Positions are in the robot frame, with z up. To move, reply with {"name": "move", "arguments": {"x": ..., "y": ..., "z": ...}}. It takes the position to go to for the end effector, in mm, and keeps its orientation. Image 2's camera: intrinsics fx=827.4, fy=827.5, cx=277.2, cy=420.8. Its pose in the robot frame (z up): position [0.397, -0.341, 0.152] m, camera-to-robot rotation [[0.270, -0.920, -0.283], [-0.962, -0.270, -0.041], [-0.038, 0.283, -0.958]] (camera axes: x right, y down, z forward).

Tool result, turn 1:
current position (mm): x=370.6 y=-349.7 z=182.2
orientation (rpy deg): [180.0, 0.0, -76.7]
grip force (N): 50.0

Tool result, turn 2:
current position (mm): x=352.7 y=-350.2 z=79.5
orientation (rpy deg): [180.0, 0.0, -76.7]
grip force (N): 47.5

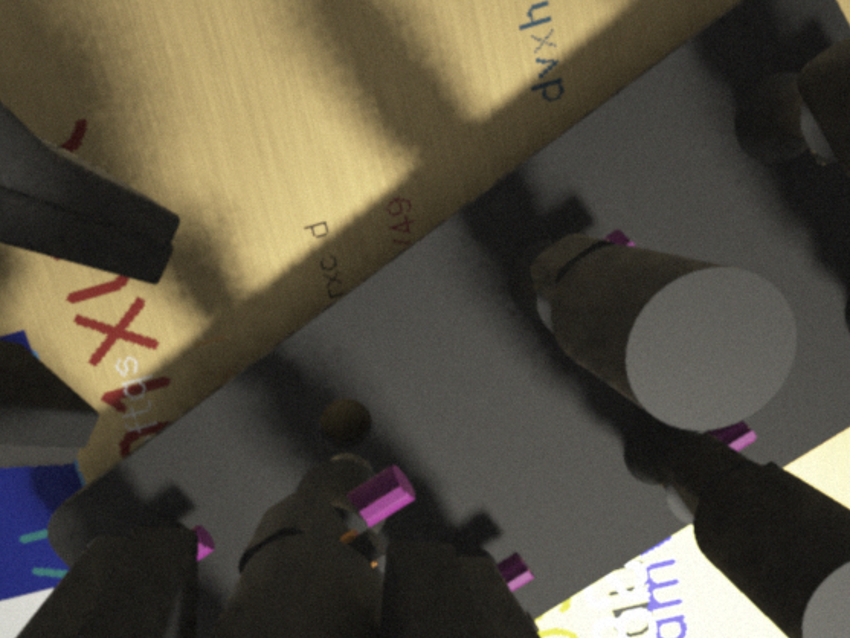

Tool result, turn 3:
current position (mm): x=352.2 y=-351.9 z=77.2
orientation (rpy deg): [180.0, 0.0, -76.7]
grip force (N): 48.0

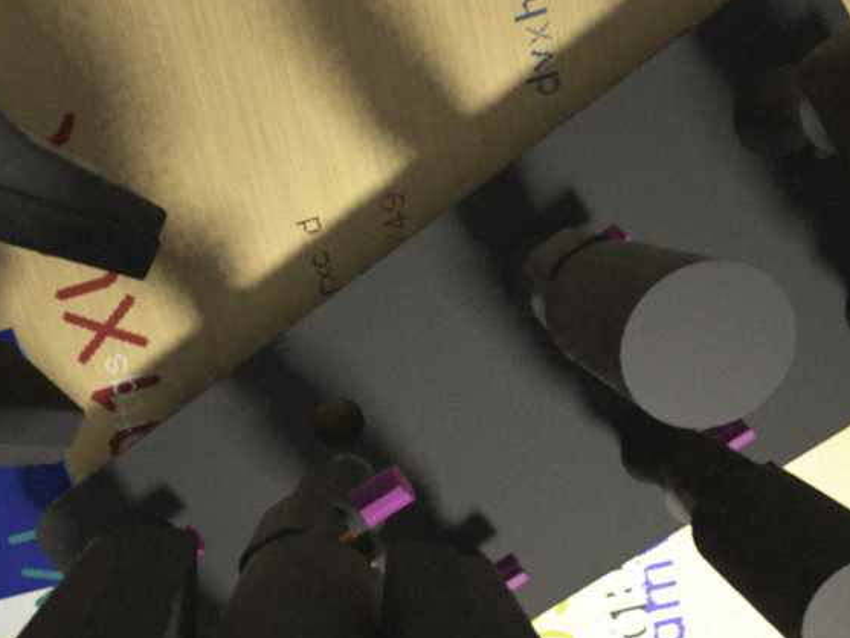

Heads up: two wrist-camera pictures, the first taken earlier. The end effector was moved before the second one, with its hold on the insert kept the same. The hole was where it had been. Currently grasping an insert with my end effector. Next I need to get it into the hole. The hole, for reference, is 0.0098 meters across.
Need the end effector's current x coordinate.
352.2 mm
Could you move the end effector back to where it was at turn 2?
{"name": "move", "arguments": {"x": 352.7, "y": -350.2, "z": 79.5}}
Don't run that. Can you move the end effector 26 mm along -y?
{"name": "move", "arguments": {"x": 352.2, "y": -377.9, "z": 77.2}}
